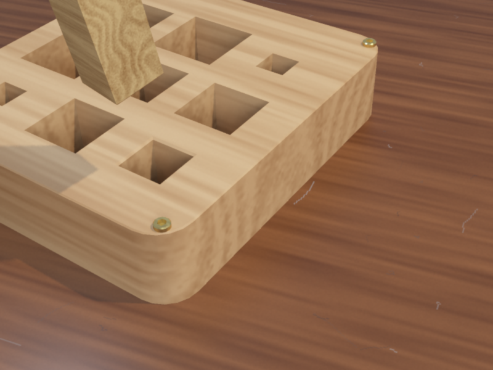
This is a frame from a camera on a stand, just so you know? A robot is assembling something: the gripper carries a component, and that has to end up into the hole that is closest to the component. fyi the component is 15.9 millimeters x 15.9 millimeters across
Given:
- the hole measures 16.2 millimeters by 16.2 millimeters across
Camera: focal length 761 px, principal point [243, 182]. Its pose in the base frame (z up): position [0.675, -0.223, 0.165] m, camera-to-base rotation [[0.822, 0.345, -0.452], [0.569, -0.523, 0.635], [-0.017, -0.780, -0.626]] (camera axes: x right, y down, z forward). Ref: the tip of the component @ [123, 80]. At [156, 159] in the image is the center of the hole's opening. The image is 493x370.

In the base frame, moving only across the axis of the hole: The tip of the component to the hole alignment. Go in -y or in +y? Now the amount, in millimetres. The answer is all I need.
+y, 9.0 mm

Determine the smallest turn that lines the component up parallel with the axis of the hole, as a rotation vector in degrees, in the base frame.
[-10, 4, 0]

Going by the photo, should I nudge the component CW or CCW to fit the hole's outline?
Nudge it 12.5° CCW.

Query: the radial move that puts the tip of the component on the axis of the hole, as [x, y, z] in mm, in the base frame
[0.0, 9.0, 0.0]

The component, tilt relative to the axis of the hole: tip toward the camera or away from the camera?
away

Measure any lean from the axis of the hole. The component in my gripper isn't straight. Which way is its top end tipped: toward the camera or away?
Toward the camera.

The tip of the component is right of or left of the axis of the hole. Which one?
left

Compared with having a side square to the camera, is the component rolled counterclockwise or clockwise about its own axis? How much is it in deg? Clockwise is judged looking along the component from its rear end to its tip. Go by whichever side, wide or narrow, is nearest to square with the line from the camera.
counterclockwise, 25.4 degrees

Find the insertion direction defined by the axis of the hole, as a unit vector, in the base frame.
[0.00, 0.00, -1.00]

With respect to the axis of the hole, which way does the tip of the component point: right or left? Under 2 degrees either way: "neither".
right

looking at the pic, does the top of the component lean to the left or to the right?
left

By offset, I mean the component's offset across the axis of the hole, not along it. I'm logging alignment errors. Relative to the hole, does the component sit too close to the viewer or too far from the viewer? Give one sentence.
It sits too close to the viewer.

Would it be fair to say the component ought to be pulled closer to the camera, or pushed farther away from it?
pushed

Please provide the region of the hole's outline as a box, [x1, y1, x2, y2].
[117, 137, 193, 182]

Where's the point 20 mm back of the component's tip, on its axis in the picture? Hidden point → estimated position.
[101, 17]

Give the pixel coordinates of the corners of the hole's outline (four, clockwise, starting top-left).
[117, 164], [152, 137], [193, 154], [159, 182]

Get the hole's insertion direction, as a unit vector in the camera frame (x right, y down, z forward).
[0.02, 0.78, 0.63]

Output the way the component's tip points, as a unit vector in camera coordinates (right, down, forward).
[0.17, 0.69, 0.70]

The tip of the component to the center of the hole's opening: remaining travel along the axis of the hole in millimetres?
32.1 mm

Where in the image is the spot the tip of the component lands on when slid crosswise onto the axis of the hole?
[145, 65]

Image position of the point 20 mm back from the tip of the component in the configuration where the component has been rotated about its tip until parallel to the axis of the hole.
[114, 11]

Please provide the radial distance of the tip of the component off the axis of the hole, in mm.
9.0 mm
